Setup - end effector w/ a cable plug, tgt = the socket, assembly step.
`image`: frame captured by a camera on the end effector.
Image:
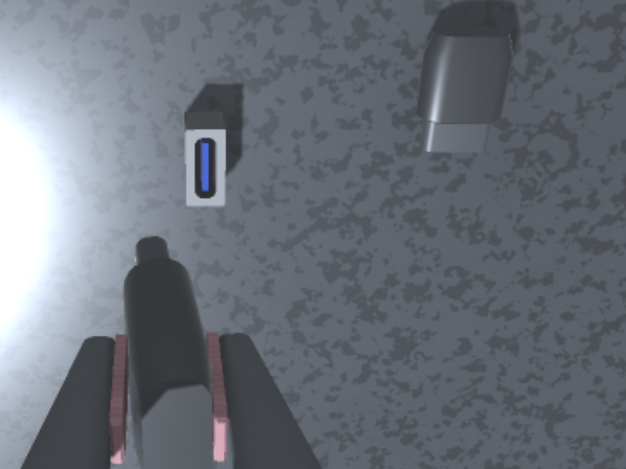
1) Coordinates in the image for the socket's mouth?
(205, 168)
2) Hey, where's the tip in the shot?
(152, 281)
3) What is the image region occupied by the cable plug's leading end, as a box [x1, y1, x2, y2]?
[135, 235, 168, 324]
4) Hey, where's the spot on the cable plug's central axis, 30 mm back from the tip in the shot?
(173, 413)
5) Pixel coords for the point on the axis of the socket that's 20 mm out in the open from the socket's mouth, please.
(210, 206)
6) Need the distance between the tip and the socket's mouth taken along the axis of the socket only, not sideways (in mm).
70.5 mm
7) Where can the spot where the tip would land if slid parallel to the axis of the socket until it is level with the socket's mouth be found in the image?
(153, 117)
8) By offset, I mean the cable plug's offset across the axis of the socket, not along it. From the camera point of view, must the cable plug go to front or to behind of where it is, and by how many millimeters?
To behind, 16.4 mm
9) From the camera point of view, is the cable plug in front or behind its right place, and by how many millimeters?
In front, 16.4 mm
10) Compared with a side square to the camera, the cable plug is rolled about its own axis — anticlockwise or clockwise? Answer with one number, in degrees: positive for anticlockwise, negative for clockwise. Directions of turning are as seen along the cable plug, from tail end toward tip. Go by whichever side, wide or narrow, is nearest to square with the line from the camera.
-6
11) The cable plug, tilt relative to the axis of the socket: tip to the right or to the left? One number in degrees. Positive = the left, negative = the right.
6
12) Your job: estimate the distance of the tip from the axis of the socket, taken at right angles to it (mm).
20.9 mm
